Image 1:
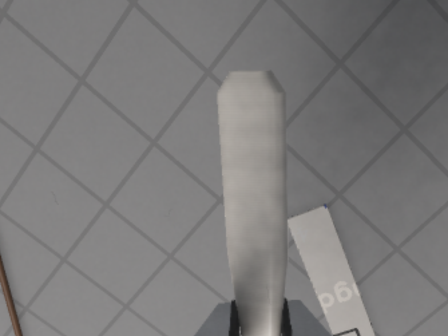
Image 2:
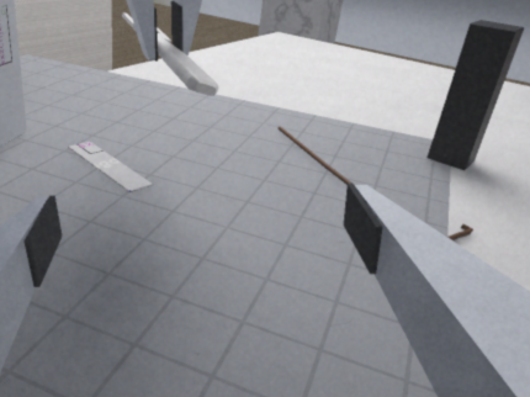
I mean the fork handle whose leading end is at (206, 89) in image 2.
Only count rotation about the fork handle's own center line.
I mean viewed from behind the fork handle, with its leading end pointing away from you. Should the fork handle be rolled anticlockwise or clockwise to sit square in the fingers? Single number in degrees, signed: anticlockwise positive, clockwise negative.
-23.2
